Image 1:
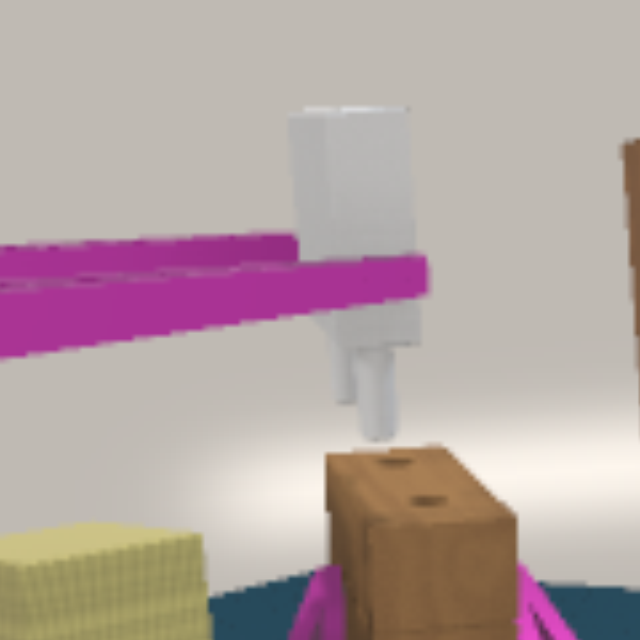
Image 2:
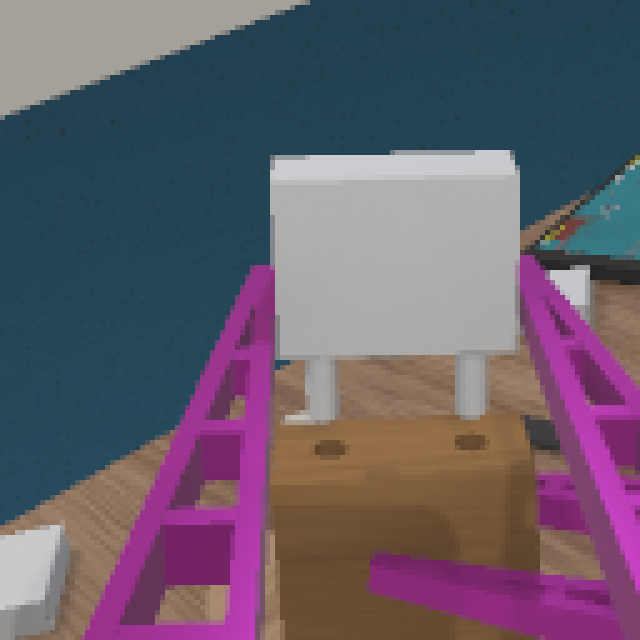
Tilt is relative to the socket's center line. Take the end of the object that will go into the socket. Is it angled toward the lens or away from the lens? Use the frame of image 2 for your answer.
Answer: Away from the lens

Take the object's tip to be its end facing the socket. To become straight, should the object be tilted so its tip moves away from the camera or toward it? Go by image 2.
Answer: It should be tilted so its tip moves toward the camera.

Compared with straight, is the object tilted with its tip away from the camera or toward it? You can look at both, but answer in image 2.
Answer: It's tilted with its tip away from the camera.

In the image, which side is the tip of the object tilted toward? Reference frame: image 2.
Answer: Left

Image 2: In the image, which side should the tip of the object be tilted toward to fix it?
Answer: Right

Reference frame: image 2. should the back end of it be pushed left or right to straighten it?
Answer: left

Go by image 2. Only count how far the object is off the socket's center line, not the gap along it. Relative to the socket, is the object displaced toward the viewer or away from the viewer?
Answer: Toward the viewer
